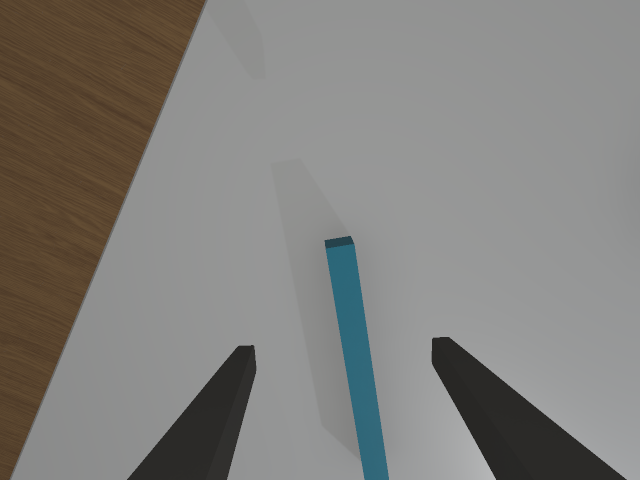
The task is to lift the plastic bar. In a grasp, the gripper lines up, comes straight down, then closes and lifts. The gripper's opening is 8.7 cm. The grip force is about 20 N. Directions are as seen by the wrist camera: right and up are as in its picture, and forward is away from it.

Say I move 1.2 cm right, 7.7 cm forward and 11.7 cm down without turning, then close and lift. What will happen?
It's held firmly, and lifts cleanly.

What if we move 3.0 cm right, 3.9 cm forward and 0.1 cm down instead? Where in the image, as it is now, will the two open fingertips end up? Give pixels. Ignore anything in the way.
(317, 336) and (459, 330)

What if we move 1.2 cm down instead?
(255, 382) and (431, 374)

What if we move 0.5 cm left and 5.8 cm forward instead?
(265, 326) and (395, 321)
